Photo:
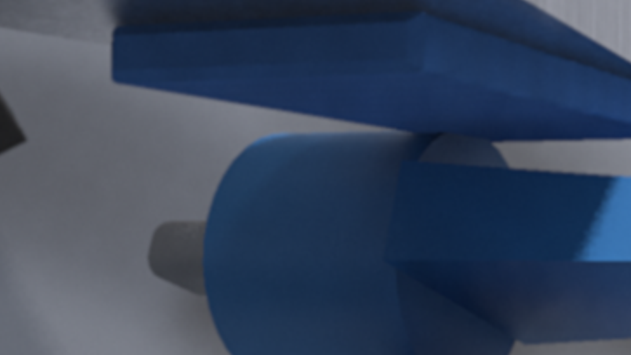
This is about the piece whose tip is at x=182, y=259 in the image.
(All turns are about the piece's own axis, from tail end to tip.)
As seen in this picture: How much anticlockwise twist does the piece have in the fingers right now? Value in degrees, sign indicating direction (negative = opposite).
-18

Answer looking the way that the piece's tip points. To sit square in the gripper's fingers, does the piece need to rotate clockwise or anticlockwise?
anticlockwise

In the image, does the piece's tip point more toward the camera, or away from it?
away

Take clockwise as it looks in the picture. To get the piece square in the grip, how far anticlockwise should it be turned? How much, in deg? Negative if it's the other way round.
18
